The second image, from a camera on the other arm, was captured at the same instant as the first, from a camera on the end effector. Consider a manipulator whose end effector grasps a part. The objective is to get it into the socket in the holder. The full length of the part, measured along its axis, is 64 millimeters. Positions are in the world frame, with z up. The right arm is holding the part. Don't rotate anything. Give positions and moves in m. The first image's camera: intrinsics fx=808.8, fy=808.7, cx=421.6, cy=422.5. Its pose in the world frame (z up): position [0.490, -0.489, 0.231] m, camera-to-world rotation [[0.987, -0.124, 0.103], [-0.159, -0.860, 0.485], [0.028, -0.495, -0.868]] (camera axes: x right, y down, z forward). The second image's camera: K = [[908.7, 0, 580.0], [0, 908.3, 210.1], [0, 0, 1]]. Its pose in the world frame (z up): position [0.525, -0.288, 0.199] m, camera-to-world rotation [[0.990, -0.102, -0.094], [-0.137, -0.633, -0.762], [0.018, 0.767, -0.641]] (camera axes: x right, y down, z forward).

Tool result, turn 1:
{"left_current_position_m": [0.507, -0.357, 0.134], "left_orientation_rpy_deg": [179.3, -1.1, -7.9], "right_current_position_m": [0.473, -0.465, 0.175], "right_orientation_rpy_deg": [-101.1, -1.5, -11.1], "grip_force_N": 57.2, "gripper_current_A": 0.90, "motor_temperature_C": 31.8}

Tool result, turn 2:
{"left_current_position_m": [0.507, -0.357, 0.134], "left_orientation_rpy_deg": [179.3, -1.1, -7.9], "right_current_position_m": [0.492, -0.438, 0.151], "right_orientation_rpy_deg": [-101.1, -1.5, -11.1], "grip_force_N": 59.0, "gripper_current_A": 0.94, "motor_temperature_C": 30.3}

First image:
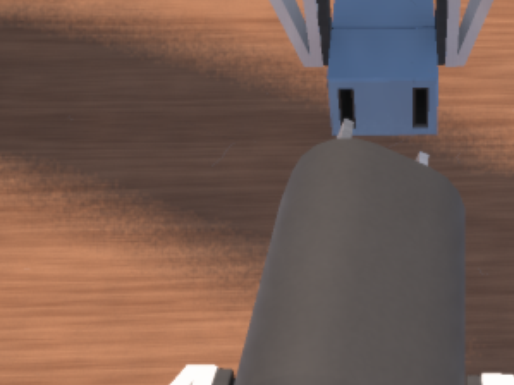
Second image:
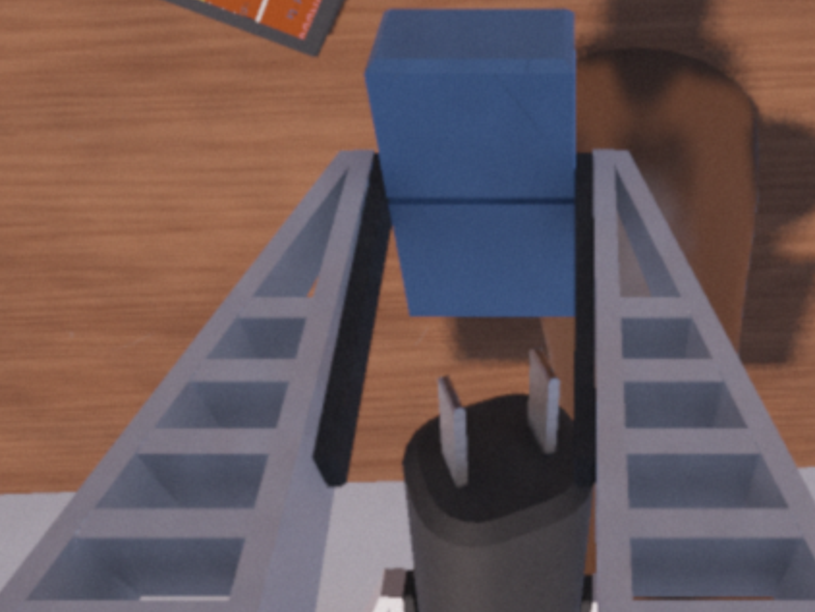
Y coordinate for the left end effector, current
-0.357
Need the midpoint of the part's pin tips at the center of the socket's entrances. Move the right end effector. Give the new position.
[0.495, -0.423, 0.147]
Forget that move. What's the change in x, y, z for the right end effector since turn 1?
[0.019, 0.027, -0.024]
